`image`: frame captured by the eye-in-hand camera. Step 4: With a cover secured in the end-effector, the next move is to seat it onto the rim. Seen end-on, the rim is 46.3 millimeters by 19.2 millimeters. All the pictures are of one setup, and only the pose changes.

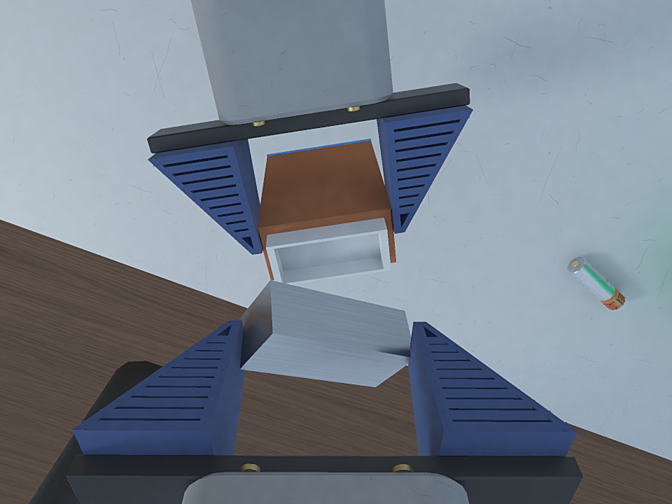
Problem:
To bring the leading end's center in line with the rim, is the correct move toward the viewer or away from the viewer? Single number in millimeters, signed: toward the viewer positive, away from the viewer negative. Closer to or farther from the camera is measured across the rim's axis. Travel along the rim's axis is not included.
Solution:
-1.8

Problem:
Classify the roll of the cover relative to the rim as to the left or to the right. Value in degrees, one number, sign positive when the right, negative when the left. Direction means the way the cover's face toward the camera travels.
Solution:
37.2

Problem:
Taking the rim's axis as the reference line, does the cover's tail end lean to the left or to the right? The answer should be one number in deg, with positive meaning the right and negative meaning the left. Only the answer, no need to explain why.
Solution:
2.9

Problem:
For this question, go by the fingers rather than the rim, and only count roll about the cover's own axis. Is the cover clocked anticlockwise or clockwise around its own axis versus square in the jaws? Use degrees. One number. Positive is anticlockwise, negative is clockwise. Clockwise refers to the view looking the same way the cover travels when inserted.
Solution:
-30.0

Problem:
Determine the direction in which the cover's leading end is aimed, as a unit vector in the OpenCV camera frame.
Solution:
[-0.12, -0.79, 0.61]

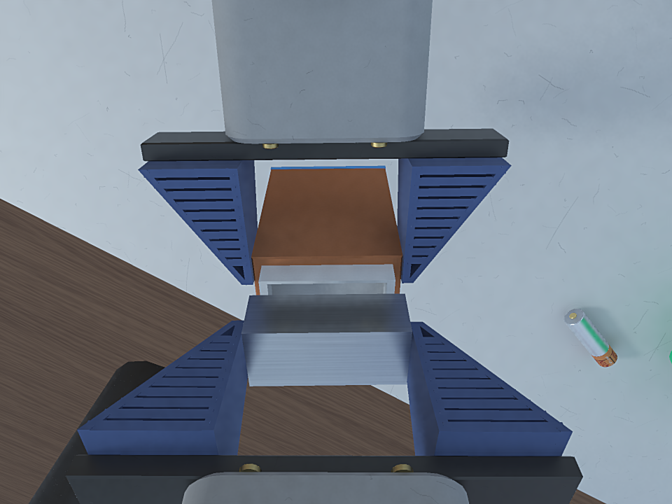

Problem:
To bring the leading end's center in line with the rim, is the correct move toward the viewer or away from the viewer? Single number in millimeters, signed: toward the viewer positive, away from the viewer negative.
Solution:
-0.1

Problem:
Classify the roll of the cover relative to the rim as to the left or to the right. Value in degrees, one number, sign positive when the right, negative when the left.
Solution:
0.0

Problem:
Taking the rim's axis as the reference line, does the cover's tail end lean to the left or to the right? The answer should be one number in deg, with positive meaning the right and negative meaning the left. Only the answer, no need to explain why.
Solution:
0.0

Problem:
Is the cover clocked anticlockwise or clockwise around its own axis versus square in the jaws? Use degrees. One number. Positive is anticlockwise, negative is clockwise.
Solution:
1.4

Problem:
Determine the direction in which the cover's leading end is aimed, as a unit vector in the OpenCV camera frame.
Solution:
[-0.01, -0.57, 0.82]

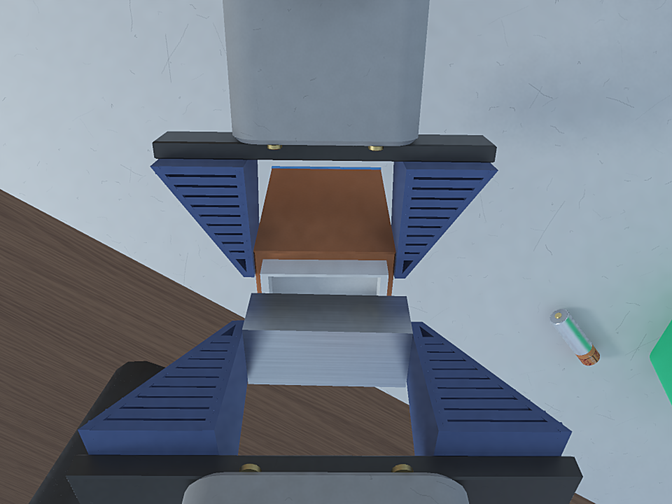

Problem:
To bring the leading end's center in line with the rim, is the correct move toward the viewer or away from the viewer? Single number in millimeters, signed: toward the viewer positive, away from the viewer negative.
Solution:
-4.8

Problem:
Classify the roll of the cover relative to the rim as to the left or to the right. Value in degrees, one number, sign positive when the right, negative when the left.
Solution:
0.0

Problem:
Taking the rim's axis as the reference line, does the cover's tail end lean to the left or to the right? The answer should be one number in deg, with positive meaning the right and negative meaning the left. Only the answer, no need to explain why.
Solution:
-1.3

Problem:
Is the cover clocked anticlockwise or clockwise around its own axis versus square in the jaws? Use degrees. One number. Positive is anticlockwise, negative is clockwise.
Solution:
0.0

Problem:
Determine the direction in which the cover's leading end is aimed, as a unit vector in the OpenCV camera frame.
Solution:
[0.01, -0.55, 0.84]

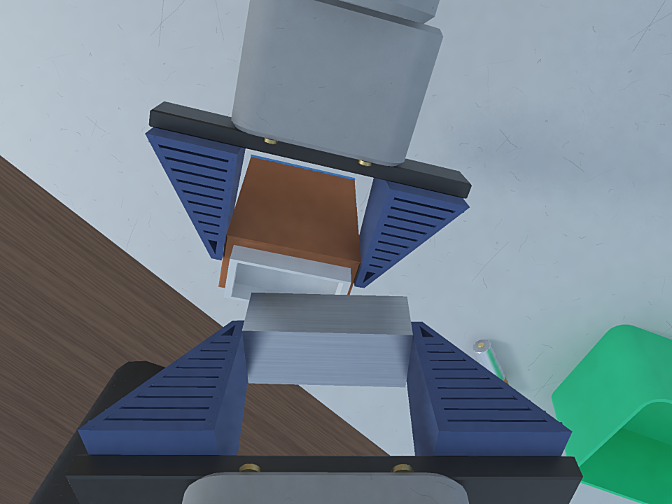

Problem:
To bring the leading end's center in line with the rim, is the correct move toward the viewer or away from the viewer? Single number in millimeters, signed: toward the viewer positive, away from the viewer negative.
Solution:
-9.6

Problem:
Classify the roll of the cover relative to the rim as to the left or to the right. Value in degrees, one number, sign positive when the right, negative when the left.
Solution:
-13.3

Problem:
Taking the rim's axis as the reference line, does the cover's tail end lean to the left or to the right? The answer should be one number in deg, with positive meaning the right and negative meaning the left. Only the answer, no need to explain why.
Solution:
-1.5

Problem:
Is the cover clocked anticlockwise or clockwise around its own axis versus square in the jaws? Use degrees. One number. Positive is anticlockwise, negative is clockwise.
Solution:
0.0

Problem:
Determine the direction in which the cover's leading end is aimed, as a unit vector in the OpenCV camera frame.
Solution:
[0.02, -0.57, 0.82]
